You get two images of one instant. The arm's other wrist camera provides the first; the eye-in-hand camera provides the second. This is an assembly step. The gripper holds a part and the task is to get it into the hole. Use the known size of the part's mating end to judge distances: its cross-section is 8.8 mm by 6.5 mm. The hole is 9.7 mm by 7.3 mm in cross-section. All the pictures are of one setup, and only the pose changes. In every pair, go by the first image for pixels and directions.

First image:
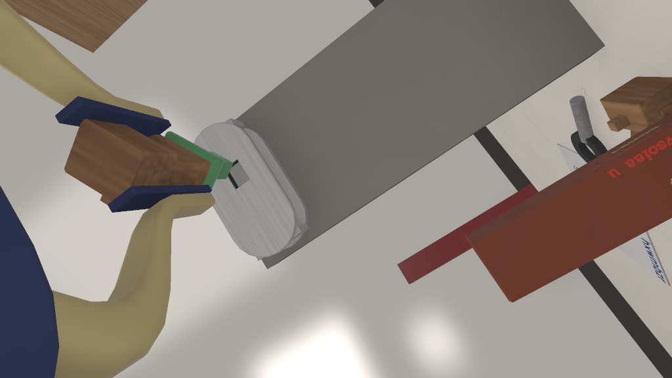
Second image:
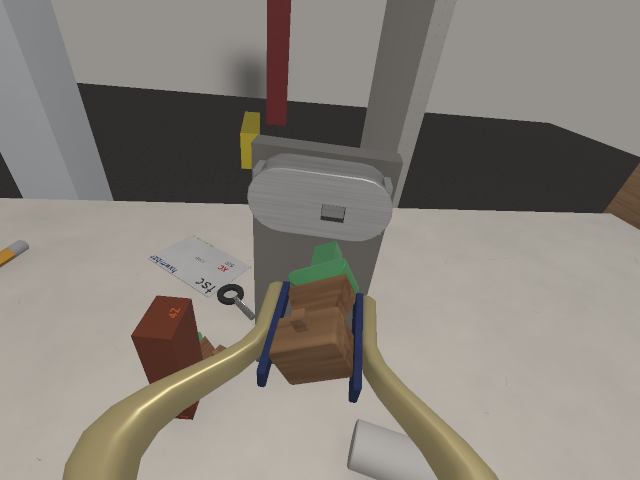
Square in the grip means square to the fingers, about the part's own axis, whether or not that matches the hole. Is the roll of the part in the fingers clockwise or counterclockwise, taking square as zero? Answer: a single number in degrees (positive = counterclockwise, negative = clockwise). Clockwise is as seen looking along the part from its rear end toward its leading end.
29
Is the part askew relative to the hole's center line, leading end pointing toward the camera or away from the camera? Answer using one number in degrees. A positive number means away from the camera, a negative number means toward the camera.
1
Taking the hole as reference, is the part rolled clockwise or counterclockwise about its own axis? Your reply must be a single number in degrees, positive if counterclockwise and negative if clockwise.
29
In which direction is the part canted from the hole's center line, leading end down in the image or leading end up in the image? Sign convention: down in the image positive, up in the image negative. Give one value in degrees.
-1
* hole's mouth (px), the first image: [236, 174]

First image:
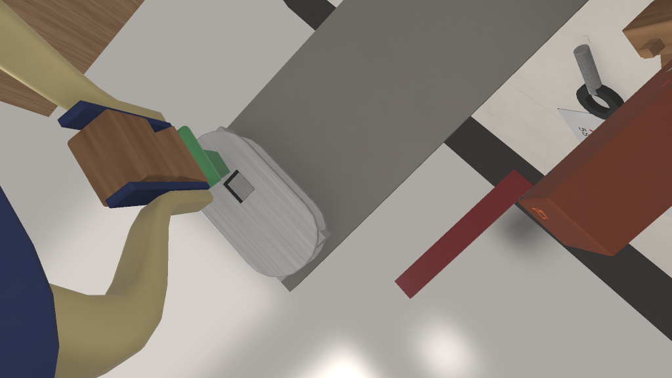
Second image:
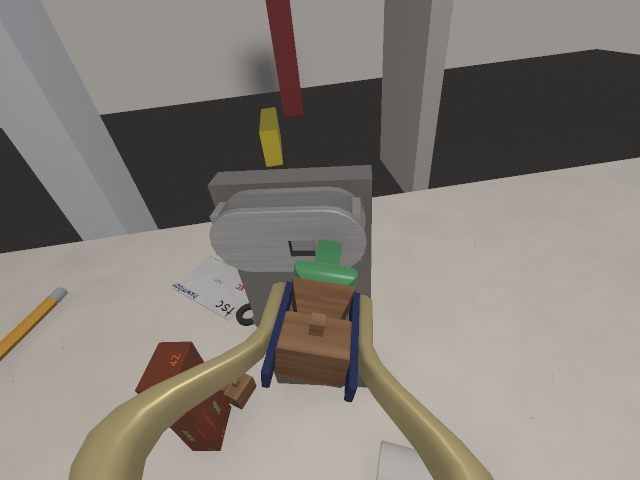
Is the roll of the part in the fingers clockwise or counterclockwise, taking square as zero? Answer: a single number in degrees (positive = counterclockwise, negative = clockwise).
0
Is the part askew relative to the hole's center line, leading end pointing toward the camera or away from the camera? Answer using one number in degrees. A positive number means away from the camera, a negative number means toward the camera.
0
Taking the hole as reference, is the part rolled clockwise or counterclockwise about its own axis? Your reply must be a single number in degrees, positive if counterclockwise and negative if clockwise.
-11
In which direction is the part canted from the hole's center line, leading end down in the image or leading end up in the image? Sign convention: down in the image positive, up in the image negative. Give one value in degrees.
-2
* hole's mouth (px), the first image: [238, 186]

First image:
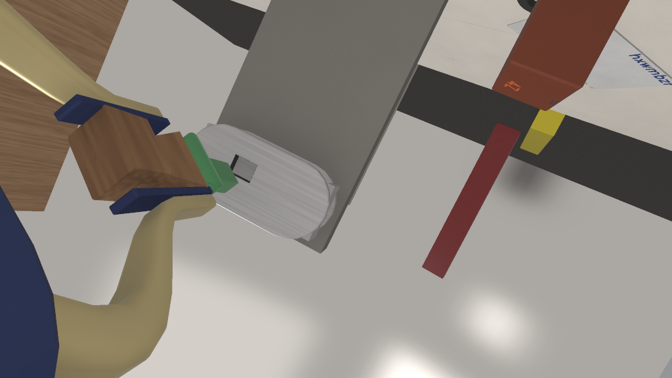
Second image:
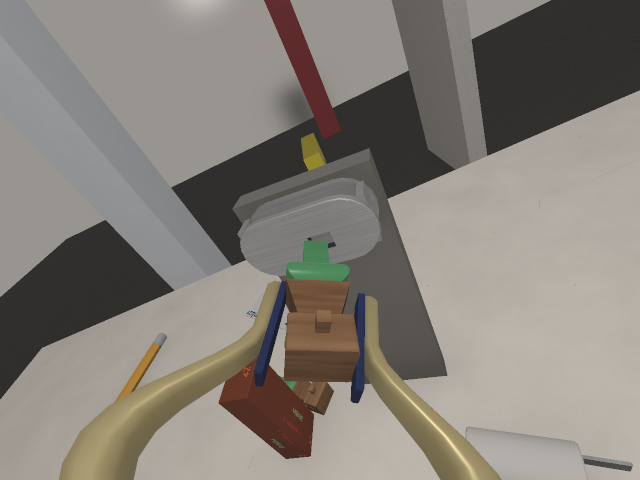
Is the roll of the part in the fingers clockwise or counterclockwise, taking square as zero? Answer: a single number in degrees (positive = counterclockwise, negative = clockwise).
0
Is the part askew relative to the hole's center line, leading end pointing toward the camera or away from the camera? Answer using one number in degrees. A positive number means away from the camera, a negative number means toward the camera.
-7
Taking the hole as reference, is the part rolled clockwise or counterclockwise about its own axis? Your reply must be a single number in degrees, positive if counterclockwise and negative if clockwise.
-30
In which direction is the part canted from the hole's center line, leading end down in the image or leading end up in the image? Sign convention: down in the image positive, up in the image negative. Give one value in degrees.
6
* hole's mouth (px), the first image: [242, 168]

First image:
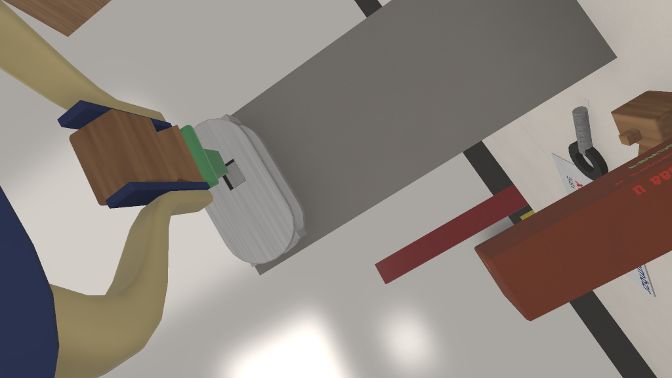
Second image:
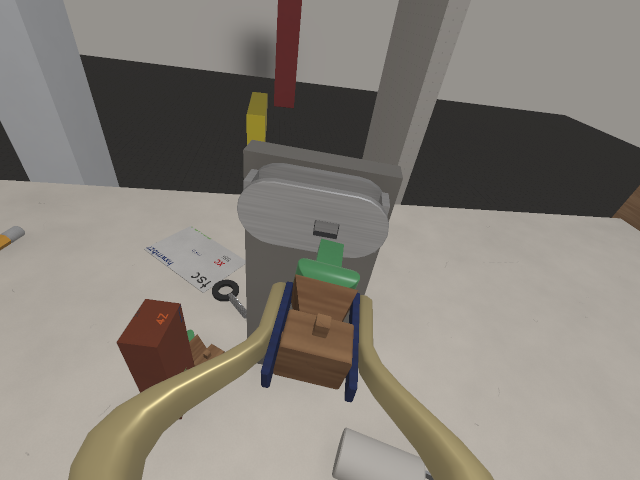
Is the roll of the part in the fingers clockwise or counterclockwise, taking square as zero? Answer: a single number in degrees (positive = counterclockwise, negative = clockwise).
-7
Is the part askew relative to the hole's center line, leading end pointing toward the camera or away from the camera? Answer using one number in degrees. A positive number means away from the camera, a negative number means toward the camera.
1
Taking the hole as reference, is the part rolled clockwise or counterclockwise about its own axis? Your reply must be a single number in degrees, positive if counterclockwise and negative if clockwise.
-5
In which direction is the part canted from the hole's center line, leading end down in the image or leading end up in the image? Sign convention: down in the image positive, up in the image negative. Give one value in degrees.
0
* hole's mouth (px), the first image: [231, 174]

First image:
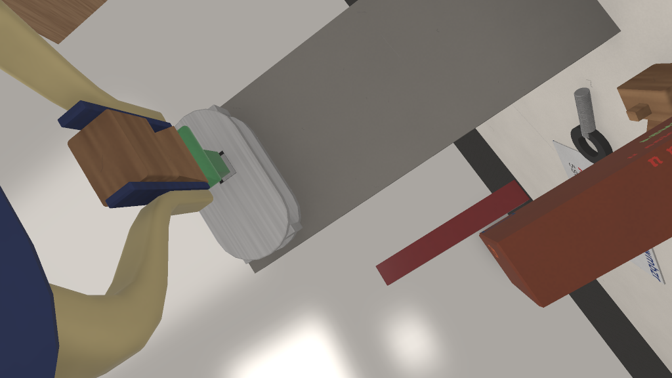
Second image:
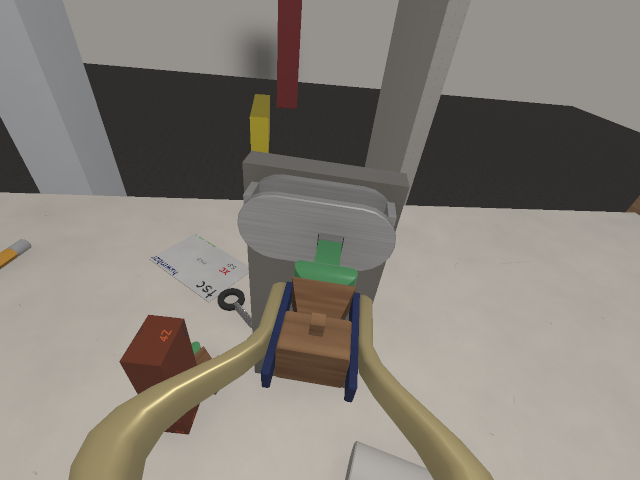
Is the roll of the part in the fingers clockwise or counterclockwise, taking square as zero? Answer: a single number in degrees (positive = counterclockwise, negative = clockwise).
0
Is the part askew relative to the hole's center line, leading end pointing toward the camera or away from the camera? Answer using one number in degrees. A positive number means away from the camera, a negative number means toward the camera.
0
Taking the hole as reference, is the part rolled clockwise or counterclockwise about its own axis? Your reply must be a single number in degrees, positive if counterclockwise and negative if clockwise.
0
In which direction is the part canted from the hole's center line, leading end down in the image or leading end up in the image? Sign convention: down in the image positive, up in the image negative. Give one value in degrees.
0
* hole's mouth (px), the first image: [221, 167]

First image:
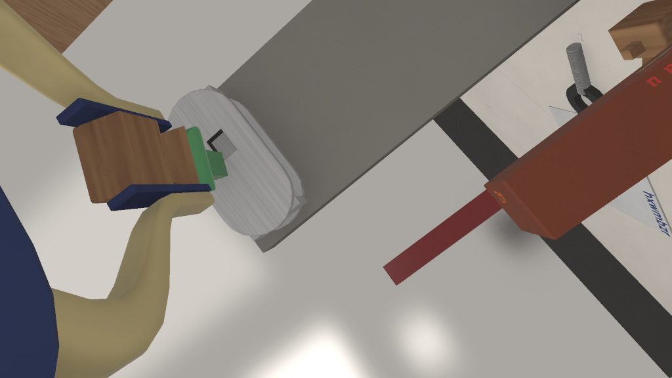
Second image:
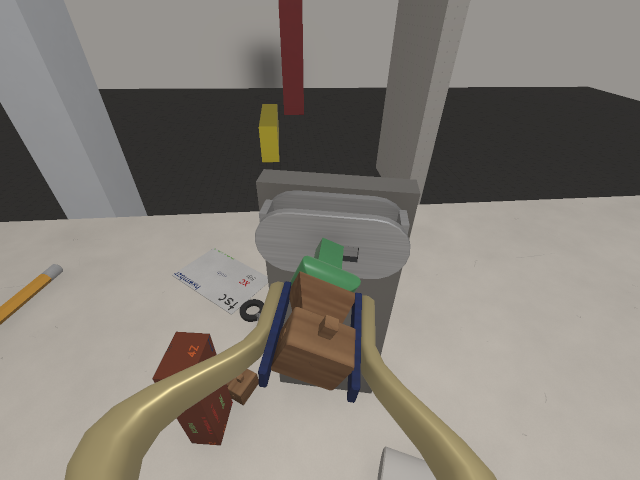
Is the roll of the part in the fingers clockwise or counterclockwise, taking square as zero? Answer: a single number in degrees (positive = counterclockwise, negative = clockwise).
-18
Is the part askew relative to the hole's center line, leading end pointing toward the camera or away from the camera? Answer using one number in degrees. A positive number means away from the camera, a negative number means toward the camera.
0
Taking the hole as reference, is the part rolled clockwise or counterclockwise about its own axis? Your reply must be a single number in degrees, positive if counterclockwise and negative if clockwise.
-23
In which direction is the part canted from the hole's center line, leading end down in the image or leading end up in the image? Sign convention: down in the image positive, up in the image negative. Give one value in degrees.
0
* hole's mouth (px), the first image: [221, 145]
